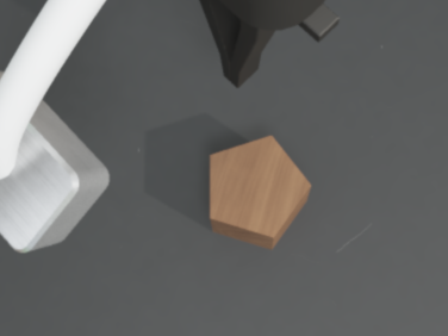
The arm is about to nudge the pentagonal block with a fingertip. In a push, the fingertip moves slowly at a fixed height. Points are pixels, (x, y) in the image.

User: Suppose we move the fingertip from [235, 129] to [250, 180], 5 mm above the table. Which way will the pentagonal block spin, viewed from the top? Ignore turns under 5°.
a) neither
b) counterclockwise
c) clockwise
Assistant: a
